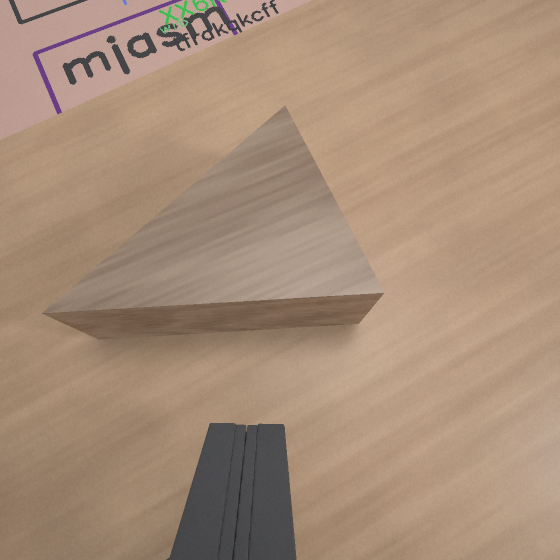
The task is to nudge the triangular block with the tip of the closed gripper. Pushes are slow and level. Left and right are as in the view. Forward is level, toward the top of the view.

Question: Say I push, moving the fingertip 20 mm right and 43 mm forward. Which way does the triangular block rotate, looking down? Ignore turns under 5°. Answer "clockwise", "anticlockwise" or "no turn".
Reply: anticlockwise
